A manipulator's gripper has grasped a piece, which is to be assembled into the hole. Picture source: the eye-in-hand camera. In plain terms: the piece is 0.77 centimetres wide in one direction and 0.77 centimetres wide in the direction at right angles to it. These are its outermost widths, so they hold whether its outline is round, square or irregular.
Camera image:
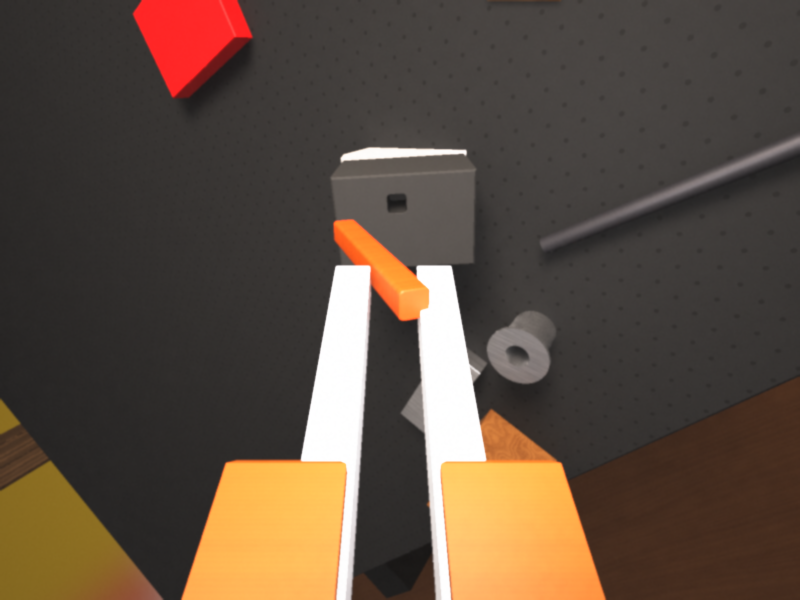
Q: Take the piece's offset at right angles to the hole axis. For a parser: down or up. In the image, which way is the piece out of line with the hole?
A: up

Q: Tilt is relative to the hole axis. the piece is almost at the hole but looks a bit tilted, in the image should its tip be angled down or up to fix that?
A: its tip should be angled up.

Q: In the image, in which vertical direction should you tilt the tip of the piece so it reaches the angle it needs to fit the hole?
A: Up

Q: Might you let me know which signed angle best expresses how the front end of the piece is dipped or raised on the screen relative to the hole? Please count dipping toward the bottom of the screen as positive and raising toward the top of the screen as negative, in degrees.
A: +2°

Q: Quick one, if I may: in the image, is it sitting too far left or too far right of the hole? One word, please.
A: left

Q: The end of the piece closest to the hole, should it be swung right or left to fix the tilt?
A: It should be swung right.
